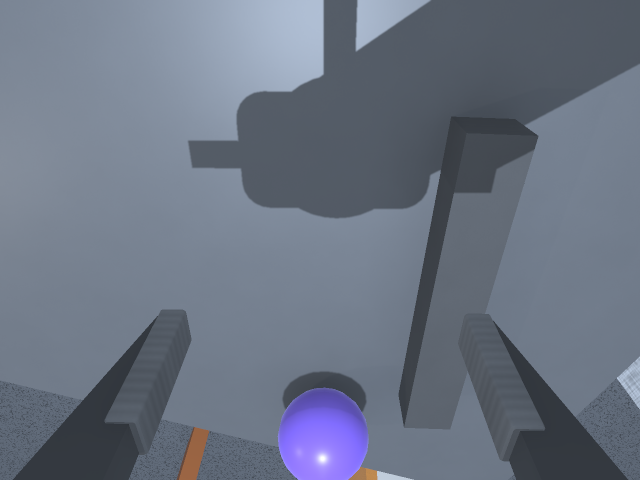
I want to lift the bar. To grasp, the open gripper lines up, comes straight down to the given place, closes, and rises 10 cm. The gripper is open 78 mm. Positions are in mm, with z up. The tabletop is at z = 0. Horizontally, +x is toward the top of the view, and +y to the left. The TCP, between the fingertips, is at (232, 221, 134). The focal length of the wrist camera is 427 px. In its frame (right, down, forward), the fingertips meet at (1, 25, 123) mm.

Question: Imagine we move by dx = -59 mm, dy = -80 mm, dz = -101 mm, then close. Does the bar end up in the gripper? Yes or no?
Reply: No
